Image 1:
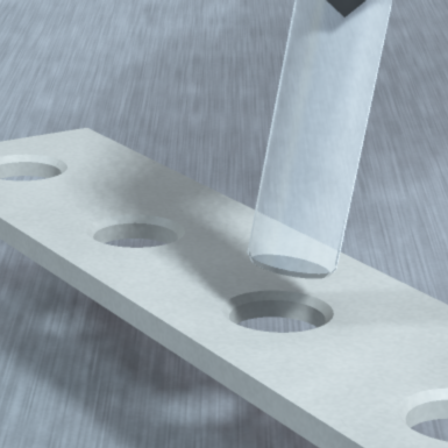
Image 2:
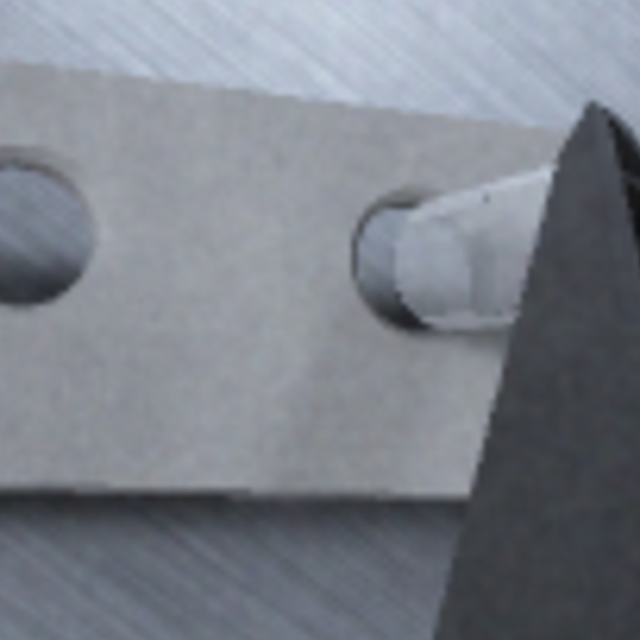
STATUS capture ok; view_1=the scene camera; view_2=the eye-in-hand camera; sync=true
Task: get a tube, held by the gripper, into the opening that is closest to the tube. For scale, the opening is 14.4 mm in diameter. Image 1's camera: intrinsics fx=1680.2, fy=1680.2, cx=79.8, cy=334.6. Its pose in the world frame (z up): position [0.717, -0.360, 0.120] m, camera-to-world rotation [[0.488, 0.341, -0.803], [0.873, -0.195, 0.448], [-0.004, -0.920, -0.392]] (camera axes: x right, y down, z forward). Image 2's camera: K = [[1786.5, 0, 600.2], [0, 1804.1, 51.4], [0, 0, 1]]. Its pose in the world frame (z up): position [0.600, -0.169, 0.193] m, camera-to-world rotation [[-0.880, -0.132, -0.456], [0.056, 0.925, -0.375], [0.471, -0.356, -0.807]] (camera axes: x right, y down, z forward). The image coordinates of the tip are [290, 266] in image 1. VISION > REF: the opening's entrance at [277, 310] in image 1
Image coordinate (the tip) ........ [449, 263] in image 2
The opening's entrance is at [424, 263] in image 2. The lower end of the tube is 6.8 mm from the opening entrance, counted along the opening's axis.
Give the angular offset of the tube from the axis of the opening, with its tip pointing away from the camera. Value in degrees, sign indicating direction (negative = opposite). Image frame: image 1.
-7
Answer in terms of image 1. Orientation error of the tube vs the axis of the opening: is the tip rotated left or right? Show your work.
Tip at [290, 266]
30 mm back along its center line: [330, 66]
If it were straight, that would be at [300, 68]
The difference has a component of 30.2 px right
At about 7.08 px/mm, that's 30.2 / 7.08 = 4.3 mm
Its tail end leans asin(4.3 / 30) = 8° that way, so its tip points left
So: left
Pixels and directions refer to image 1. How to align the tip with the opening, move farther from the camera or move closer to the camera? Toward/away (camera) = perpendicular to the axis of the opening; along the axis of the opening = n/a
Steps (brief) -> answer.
Image 1: tip at [290, 266], opening at [277, 310]
Image 2: tip at [449, 263], opening at [424, 263]
Let g be the gap along the axis, d the offset away from image 1's camera, and s the offset to the right in image 1
s ≈ 1.6 mm
In image 1 it looks 6.7 mm out along the axis: 0.93 g + 0.38 d = 6.7
In image 2 it looks 1.5 mm across the axis (down is positive): 0.95 d + 0.31 s = 1.5
Solving: g = 6.8 mm, d = 1.1 mm
So: closer
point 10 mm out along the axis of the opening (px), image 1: [280, 248]
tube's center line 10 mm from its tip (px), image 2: [491, 255]
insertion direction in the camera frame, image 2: [-0.47, 0.36, 0.81]
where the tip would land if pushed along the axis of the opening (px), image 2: [423, 281]
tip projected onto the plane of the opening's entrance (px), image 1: [288, 308]
